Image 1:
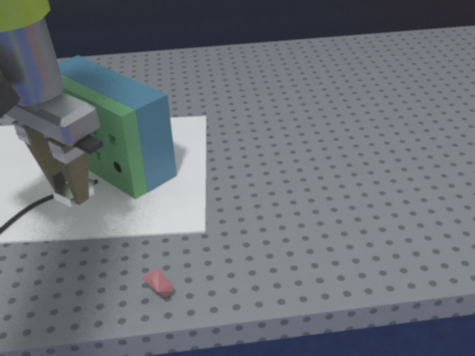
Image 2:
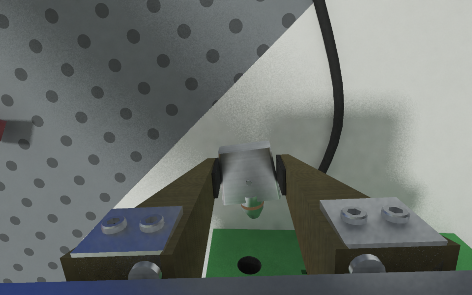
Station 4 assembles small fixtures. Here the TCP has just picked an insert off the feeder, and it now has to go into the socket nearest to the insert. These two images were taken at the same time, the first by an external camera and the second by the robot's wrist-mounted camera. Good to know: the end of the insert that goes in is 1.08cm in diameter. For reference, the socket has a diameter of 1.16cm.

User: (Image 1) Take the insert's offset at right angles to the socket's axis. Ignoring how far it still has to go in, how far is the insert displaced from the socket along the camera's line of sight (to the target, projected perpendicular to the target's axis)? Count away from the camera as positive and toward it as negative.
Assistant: +3 mm

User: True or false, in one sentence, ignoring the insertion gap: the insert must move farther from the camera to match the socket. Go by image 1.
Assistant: False, it must not move farther from the camera.

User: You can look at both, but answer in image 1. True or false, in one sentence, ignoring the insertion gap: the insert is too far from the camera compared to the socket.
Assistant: True, it is too far from the camera.

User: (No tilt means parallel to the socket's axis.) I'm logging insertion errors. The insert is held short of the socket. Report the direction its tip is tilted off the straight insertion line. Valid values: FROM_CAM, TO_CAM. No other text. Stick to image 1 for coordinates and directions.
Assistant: FROM_CAM

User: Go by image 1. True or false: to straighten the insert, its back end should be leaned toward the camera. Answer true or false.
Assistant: false

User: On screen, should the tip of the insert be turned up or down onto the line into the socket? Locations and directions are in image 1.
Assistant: down

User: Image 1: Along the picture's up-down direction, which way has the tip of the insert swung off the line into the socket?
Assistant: Upward

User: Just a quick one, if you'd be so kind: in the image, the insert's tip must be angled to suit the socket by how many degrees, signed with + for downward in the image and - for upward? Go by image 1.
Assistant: +2.9°
